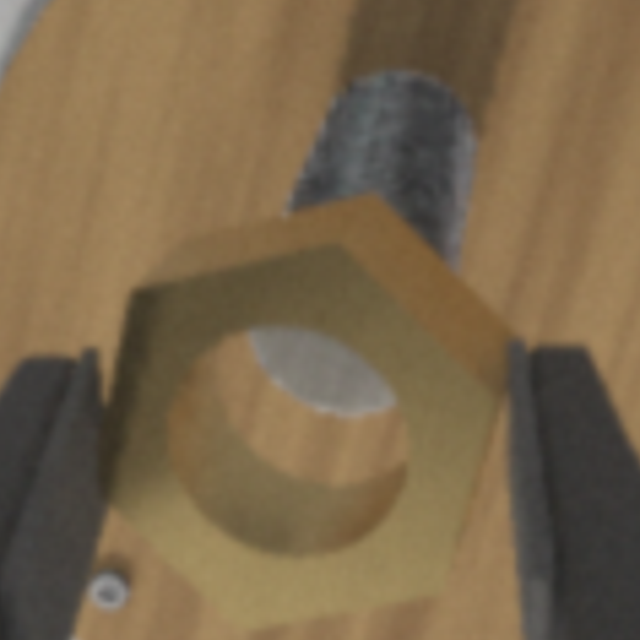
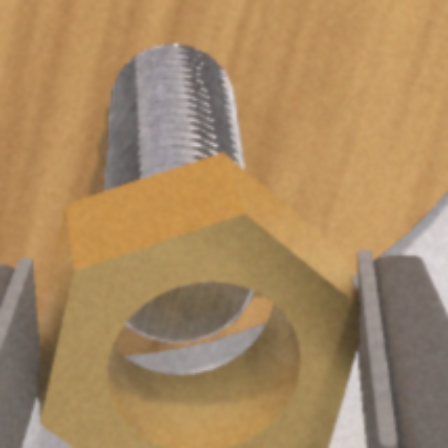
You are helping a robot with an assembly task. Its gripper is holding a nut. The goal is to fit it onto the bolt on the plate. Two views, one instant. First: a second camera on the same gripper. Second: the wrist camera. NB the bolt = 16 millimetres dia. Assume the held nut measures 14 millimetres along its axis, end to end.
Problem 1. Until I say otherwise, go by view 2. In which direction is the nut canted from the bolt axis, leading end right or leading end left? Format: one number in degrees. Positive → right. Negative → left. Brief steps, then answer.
Leading end at (186,296)
10 mm back along its center line: (199,348)
If it were straight, that would be at (188,345)
The difference has a component of 11.2 px right
At about 11.46 px/mm, that's 11.2 / 11.46 = 1.0 mm
Its rear end leans asin(1.0 / 10) = 6° that way, so its leading end points left
Answer: -6

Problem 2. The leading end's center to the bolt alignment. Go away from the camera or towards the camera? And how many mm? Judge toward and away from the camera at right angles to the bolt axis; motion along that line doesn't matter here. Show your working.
View 2: leading end at (186,296), bolt at (178,274)
View 1: leading end at (328,379), bolt at (346,324)
Let g be the gap along the axis, d the offset away from view 2's camera, and s the offset to the right in view 2
s ≈ 0.6 mm
In view 2 it looks 2.0 mm out along the axis: 0.42 g + 0.91 d = 2.0
In view 1 it looks 4.3 mm out along the axis: 0.36 g - 0.9 d + 0.27 s = 4.3
Solving: g = 7.9 mm, d = -1.4 mm
Answer: 1.4 mm away

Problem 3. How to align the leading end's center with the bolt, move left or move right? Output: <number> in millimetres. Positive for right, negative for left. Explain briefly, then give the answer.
Leading end at (186,296), bolt at (178,274)
Gap along the axis ≈ 8.0 mm
Pushed straight on, it lands at (184,260)
Its miss has a component of 6.4 px right
Scale that way ≈ 10.29 px/mm
Offset = 6.4 / 10.29 = 0.6 mm
Answer: -0.6
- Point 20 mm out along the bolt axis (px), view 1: (317,425)
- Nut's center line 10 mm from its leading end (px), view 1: (298,426)
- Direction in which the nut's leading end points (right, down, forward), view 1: [0.16, -0.27, 0.95]
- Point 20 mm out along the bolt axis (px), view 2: (182,370)
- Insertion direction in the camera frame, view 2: [-0.08, -0.36, 0.93]
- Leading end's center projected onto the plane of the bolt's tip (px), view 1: (339,340)
